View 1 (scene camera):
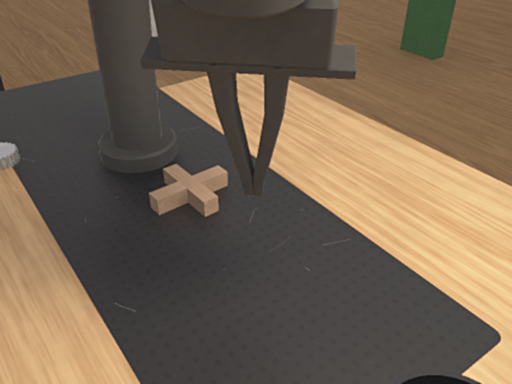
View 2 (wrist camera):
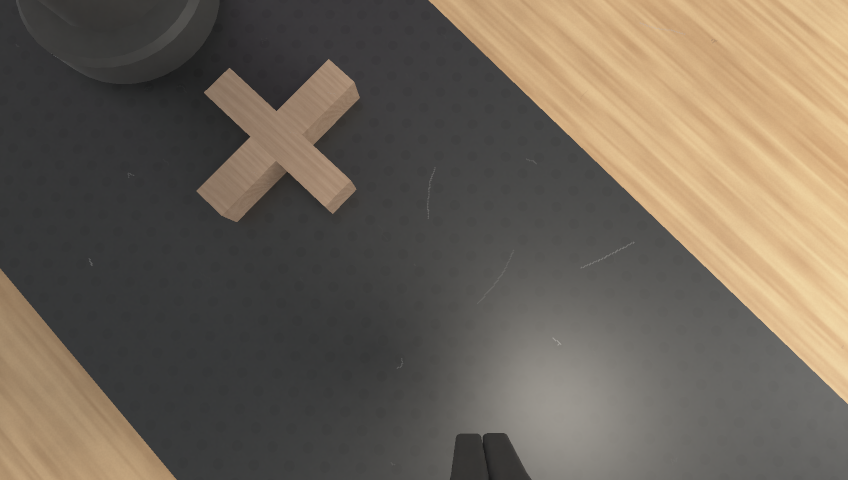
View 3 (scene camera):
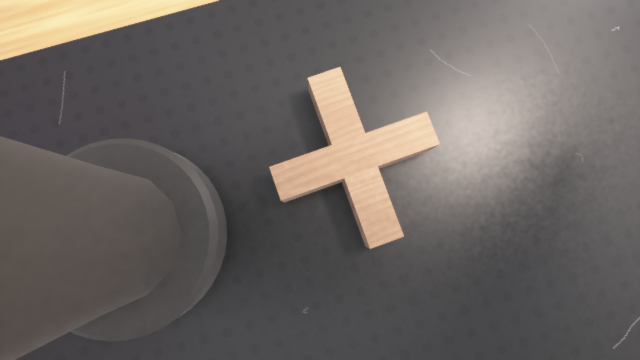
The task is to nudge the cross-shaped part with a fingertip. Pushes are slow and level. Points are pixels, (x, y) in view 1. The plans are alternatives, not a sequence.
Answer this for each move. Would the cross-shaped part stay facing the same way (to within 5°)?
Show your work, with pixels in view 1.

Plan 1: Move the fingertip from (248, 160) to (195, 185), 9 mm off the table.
Center of mass: (190, 189)
Looking along the push, its line passes 1 mm right of the center of mass.
That leaves almost no lever to turn it.
Answer: Yes

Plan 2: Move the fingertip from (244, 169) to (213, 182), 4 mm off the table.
Center of mass: (190, 189)
The line of the push goes through the center of mass.
That leaves almost no lever to turn it.
Answer: Yes
